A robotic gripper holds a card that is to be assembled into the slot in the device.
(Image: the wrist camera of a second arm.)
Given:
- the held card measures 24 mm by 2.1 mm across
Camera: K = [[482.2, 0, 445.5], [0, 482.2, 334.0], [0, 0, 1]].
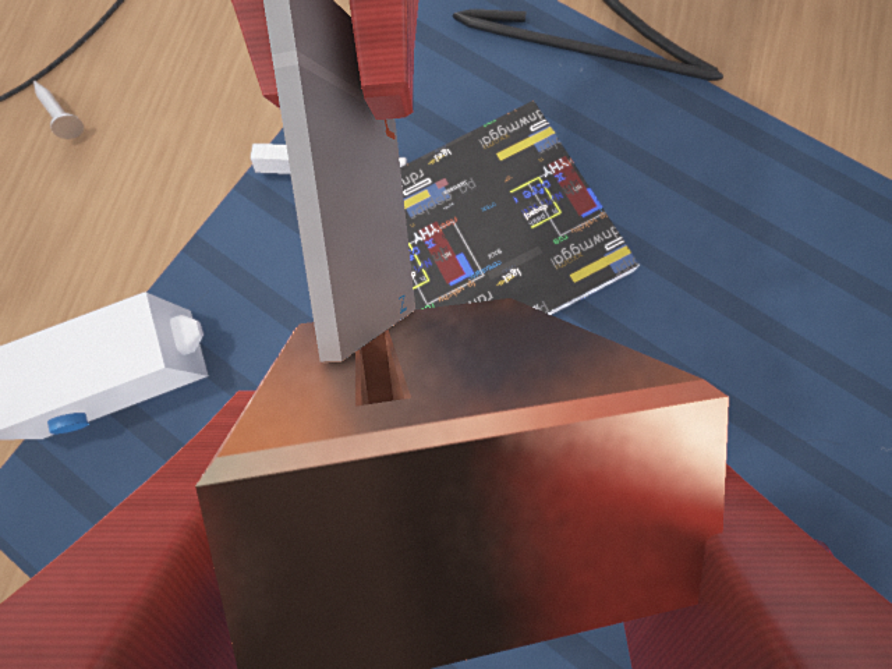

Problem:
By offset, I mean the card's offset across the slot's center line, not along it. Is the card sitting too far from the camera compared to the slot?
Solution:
Yes
